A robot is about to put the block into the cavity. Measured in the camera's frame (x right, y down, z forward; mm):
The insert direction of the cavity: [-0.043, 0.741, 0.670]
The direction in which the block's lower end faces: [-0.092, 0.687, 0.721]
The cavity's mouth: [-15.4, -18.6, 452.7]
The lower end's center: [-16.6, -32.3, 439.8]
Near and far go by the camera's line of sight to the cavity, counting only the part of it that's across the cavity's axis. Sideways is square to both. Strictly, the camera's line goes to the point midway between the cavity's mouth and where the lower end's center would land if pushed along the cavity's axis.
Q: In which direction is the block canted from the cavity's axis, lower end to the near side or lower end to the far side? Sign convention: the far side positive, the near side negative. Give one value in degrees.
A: 4

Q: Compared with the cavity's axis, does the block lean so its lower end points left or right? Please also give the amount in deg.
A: left, 3 deg

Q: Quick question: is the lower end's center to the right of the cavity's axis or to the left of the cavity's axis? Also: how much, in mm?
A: left, 2 mm

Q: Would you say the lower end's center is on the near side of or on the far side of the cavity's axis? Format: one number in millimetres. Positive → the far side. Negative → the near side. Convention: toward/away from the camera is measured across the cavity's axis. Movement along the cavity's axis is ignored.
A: 0
